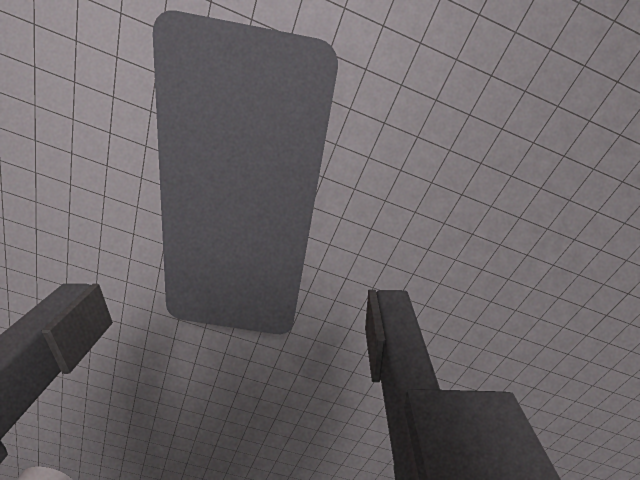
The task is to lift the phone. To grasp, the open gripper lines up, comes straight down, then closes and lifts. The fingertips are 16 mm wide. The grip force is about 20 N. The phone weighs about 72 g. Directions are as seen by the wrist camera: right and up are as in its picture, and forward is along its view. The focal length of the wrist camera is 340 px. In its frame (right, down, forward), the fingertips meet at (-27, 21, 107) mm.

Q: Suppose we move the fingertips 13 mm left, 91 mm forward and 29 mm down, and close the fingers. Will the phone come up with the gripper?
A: No.

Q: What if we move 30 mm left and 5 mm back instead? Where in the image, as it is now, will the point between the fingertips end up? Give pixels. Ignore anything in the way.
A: (130, 309)

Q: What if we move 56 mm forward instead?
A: (264, 283)

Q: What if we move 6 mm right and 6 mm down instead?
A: (255, 325)

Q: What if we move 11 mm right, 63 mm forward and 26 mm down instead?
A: (289, 334)

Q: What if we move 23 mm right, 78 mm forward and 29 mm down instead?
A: (312, 332)

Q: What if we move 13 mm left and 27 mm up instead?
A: (193, 221)

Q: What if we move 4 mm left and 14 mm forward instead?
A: (235, 298)
